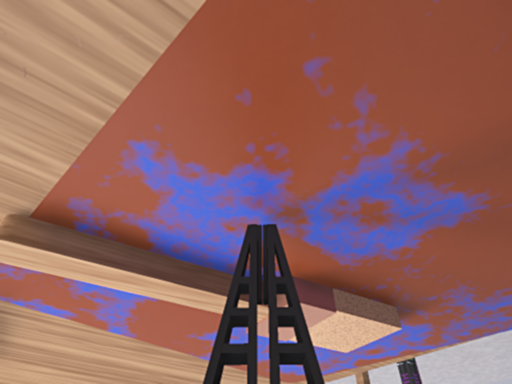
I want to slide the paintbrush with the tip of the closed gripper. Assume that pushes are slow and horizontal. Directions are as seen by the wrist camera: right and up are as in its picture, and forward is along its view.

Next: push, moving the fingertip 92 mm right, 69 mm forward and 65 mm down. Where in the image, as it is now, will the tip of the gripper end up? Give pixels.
[419, 326]

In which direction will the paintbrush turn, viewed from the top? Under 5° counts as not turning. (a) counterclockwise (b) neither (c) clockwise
b
